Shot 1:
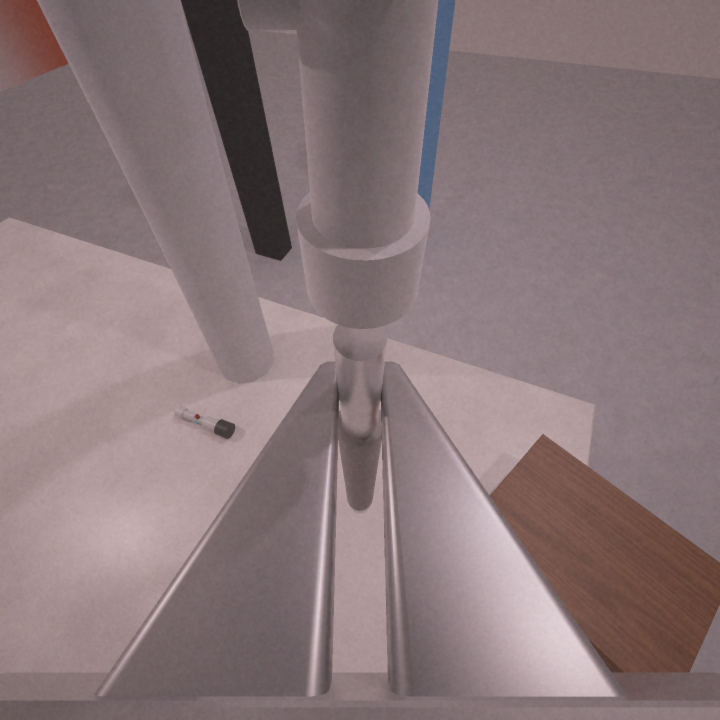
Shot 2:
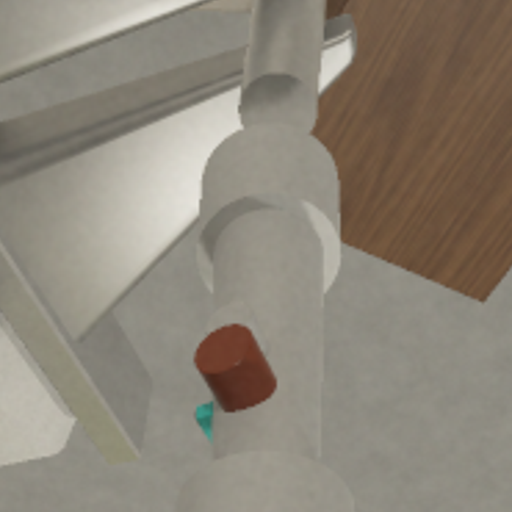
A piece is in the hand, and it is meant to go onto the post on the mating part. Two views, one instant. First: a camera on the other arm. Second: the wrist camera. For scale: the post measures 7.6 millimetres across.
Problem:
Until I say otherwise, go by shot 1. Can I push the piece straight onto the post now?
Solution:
Not yet. Tilt the piece's tail end 4° nearer to the camera, pivoting on its leading end. Then push it straight on.
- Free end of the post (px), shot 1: (360, 337)
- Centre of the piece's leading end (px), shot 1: (362, 287)
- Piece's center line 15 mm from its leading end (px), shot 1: (363, 161)
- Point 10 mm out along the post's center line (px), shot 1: (360, 291)
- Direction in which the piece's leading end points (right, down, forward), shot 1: [0.00, 0.55, 0.84]
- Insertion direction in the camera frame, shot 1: [0.00, 0.49, 0.87]
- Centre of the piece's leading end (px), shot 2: (269, 186)
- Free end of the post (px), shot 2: (277, 111)
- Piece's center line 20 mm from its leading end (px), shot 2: (267, 339)
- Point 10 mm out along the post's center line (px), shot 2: (269, 178)
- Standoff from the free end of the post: 10.8 mm
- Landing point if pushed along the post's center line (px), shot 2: (277, 114)
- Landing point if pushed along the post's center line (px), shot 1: (361, 337)
